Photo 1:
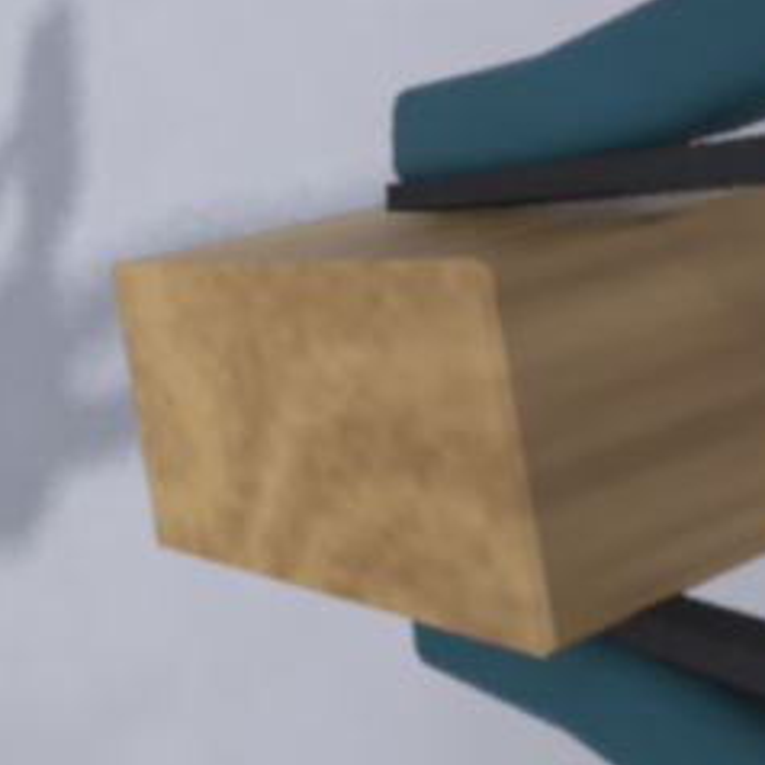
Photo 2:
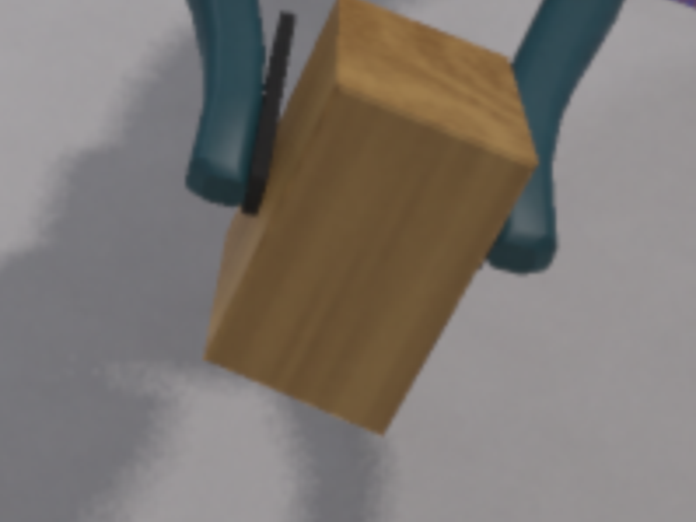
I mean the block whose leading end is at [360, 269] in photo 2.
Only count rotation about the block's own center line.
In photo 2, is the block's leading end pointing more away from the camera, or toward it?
Toward
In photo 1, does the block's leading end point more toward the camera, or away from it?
Away
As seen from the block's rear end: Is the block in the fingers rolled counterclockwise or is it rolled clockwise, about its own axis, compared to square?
Counterclockwise
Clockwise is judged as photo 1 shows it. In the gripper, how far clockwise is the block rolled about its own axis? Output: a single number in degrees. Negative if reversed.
-11
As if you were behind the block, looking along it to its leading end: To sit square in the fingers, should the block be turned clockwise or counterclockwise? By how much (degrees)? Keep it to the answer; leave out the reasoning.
Clockwise, 11°
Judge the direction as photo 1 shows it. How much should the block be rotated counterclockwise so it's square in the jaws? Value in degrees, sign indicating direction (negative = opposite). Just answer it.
-11
